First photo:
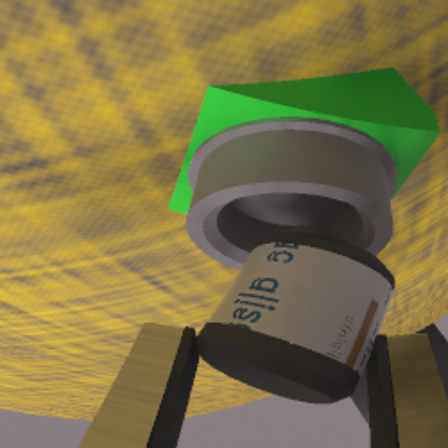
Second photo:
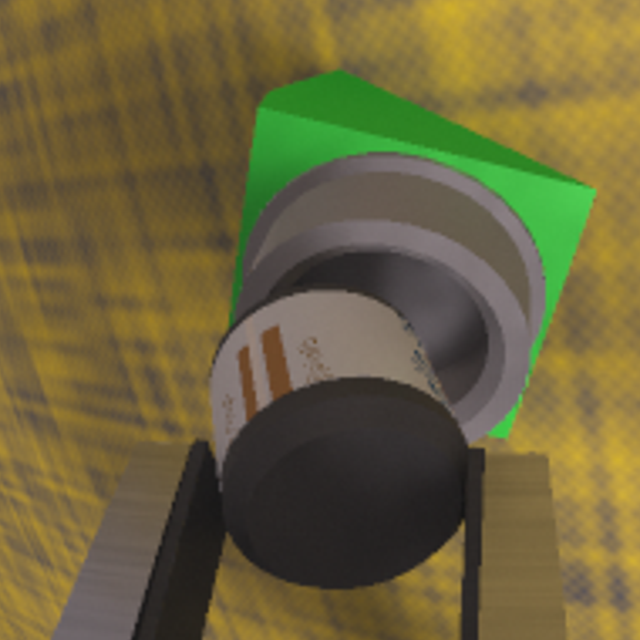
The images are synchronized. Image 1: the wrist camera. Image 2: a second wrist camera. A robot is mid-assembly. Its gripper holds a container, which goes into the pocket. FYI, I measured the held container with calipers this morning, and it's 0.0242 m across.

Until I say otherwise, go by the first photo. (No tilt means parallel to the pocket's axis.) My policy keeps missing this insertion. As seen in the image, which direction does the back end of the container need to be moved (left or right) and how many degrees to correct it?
Right, 20 degrees
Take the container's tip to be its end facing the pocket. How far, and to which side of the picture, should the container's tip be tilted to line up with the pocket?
20° to the left
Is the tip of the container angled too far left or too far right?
Too far right
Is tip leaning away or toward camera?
toward
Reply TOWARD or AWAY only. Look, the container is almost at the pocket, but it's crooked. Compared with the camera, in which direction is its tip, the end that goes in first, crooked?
TOWARD
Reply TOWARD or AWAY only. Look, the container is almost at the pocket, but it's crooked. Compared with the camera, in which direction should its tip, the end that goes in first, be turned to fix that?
AWAY
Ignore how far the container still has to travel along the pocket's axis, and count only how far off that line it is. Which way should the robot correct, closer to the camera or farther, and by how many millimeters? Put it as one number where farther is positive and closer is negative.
-1.2 mm
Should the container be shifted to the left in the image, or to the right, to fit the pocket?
It should be shifted to the left.
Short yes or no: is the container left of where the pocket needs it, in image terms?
No
